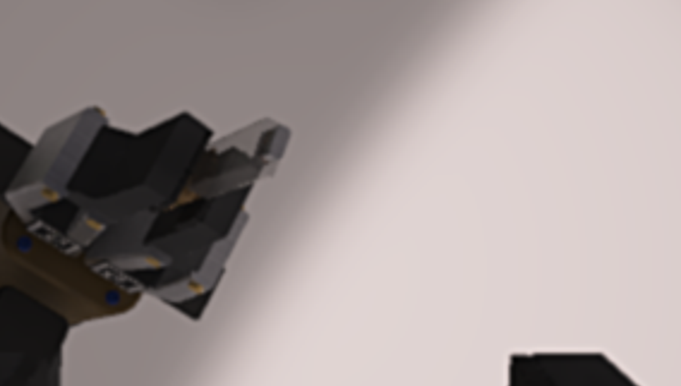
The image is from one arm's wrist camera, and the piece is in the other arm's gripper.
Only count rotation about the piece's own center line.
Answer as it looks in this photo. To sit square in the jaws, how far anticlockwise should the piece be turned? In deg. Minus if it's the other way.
-8
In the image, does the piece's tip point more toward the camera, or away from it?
Toward
